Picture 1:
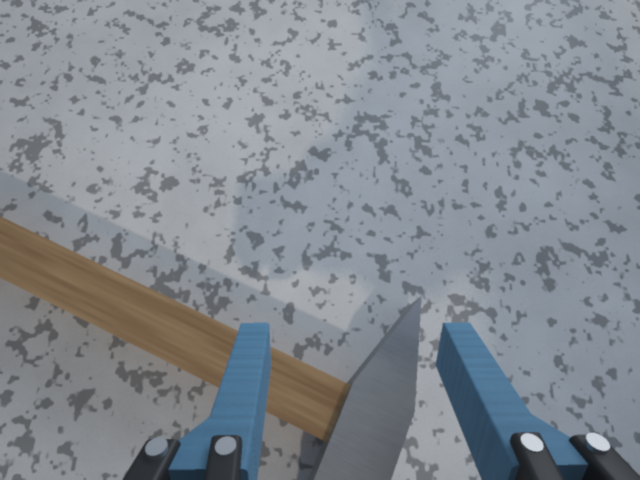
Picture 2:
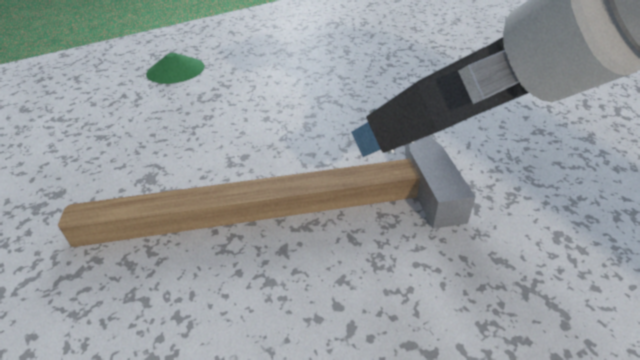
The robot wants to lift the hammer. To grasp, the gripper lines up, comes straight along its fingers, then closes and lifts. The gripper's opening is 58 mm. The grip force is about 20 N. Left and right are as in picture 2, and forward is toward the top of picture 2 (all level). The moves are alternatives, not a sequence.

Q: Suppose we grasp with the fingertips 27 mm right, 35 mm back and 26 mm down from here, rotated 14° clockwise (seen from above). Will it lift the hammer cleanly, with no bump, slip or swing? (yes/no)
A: yes

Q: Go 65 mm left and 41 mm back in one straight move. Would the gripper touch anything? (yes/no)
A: no
